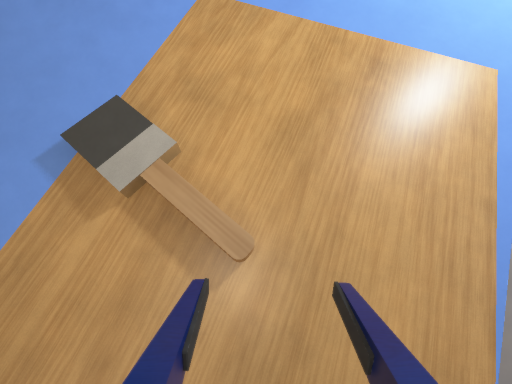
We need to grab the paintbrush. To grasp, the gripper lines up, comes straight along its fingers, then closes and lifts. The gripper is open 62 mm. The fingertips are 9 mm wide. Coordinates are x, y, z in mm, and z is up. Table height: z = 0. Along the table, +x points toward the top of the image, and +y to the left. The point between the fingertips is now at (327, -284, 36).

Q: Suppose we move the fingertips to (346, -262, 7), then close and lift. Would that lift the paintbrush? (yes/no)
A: no

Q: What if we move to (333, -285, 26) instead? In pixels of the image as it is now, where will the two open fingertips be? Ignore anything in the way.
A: (215, 275) and (328, 278)

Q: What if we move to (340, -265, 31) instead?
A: (176, 260) and (291, 262)

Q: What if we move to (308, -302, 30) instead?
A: (244, 328) and (369, 331)

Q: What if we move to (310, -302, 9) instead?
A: (245, 320) and (353, 323)

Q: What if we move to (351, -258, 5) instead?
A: (179, 248) and (274, 250)

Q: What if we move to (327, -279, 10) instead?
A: (208, 287) and (312, 289)
